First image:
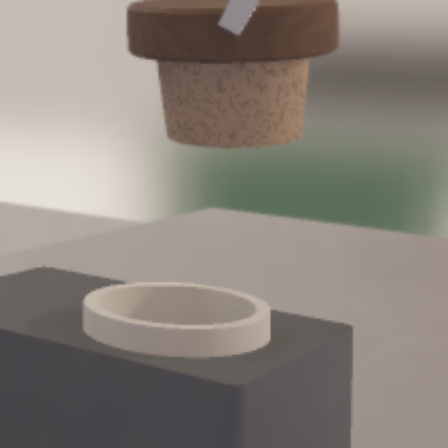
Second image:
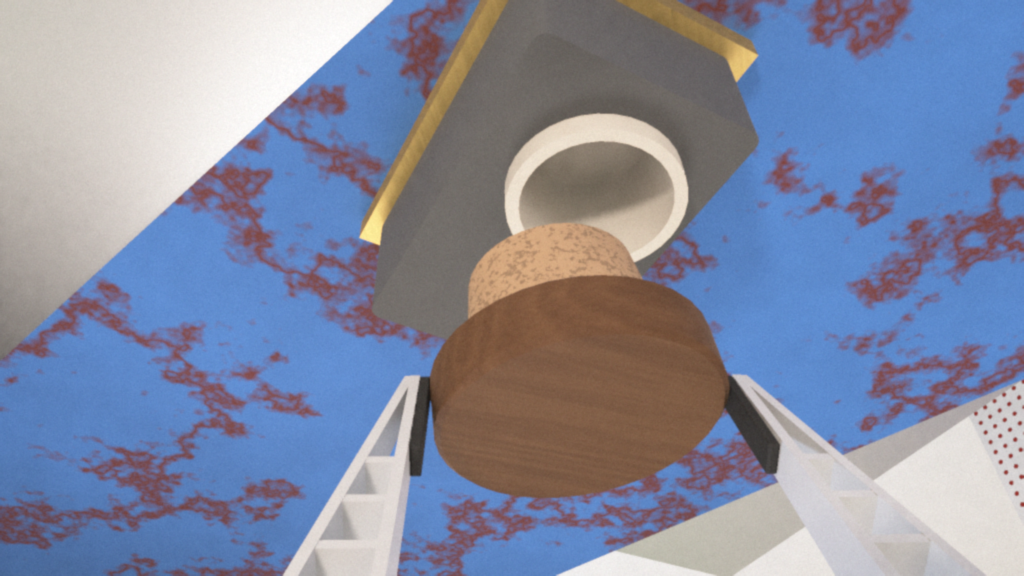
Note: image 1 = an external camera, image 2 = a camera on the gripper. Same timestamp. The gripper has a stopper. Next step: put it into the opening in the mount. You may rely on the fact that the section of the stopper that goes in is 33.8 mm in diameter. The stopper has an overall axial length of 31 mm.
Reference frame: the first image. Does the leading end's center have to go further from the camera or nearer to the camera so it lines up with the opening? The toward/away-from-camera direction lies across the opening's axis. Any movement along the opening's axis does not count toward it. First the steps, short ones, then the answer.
The first image: leading end at [233, 134], opening at [176, 303]
The second image: leading end at [551, 284], opening at [596, 205]
Let g be the gap along the axis, d the offset away from the first image's camera, and s the offset to the right in the first image
s ≈ 11.8 mm
In the first image it looks 38.0 mm out along the axis: 0.97 g + 0.24 d - 0.01 s = 38.0
In the second image it looks -10.2 mm across the axis (right is positive): -0.99 d + 0.17 s = -10.2
Solving: g = 36.2 mm, d = 12.3 mm
=> nearer
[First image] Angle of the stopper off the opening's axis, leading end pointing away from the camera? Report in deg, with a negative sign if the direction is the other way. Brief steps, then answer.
If it were straight, the stopper would be seen about 85° from end-on
It's seen about 79° from end-on
Its tail end leans 85 - 79 = 6° nearer to the camera, so its leading end points further from the camera
=> 6
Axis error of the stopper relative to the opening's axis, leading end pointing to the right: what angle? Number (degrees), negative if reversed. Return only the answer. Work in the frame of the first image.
3
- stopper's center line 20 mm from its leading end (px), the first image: [231, 47]
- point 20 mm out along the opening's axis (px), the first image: [178, 211]
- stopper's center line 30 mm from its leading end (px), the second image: [583, 422]
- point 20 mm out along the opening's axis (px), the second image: [606, 267]
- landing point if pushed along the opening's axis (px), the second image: [541, 164]
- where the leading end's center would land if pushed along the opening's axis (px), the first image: [230, 293]
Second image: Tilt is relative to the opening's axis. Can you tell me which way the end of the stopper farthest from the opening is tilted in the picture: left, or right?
Right
